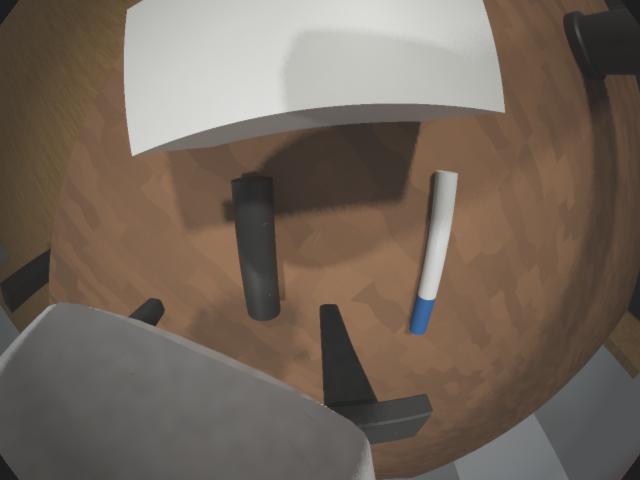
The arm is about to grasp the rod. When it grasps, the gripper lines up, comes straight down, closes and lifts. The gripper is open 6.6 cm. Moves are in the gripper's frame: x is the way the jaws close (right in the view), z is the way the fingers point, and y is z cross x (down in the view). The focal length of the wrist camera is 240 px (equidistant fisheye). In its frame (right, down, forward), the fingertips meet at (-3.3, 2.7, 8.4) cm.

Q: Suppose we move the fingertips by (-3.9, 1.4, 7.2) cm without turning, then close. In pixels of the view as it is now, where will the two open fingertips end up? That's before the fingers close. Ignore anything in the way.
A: (174, 259) and (257, 259)

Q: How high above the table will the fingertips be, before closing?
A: 1.6 cm

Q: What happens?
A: A finger hits the rod on the way in.
